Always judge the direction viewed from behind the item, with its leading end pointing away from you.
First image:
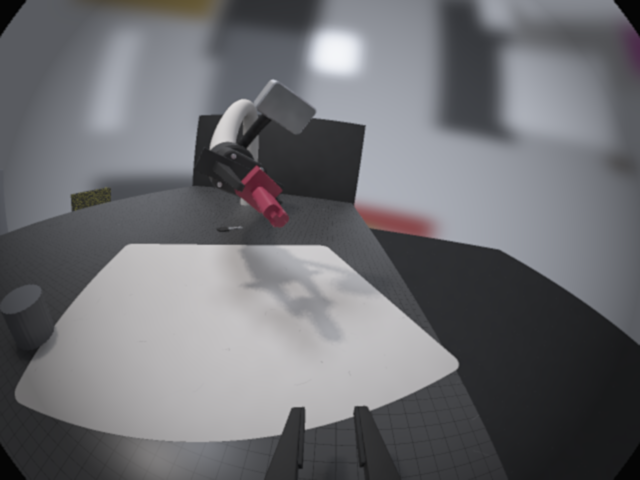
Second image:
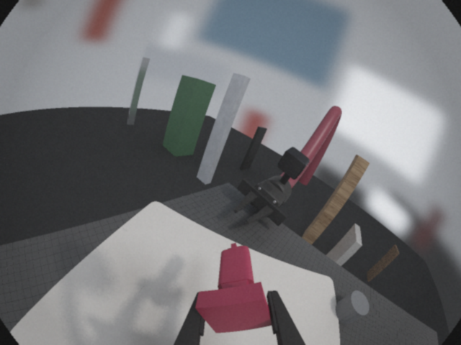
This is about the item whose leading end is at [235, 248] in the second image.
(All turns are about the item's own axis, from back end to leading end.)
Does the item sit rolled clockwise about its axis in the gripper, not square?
no
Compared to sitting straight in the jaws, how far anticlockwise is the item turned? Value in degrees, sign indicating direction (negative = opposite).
16
